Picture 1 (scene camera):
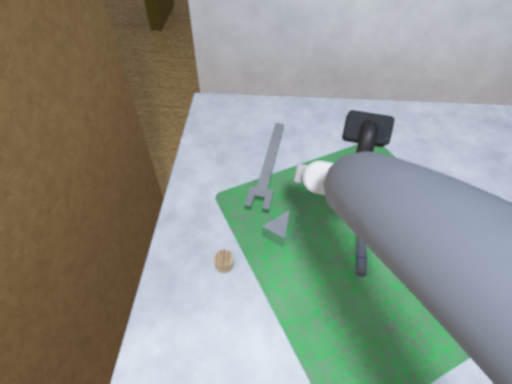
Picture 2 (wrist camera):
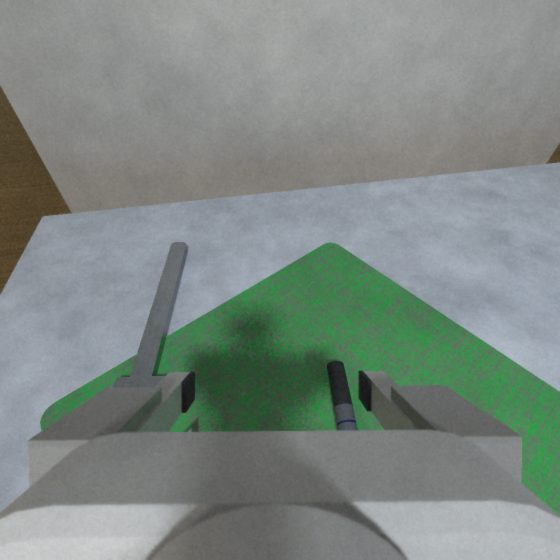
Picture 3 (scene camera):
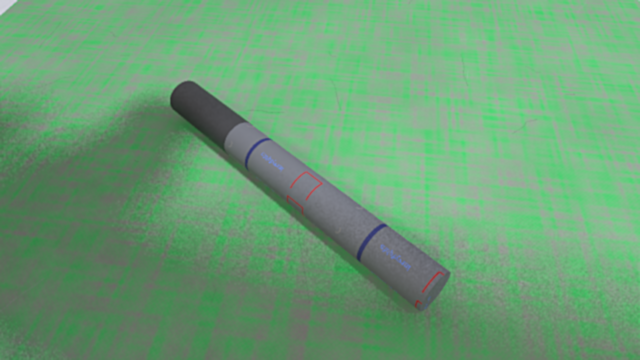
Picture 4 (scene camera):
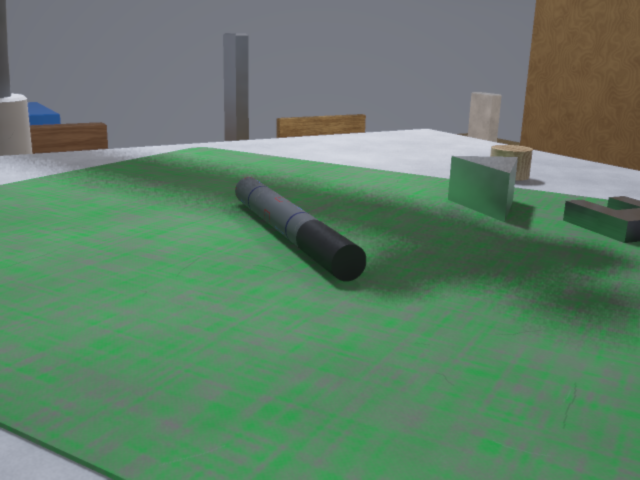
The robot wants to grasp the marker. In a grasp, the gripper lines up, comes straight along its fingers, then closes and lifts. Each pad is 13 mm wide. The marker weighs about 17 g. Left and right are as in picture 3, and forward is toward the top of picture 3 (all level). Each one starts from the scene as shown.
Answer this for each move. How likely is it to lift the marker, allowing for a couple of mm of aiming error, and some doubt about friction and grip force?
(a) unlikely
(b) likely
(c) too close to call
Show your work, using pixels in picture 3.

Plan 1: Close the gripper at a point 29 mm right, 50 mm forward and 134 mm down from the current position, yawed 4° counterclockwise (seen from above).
Open fingertips: (193, 228) and (337, 128)
Their height above the table: 9 mm
Way in: clear.
The fingers overlap it by 16 mm from their tips.
Width at the pads: 15 mm
Once gripped, the pads press on it head-on.
Weight: about 17 g
Center of mass: (287, 176)
The pads can hold that.
Answer: b

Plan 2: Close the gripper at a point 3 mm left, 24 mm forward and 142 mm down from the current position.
Open fingertips: (85, 302) and (263, 189)
Their height above the table: 1 mm
Way in: a finger hits the marker at (317, 186).
Answer: a
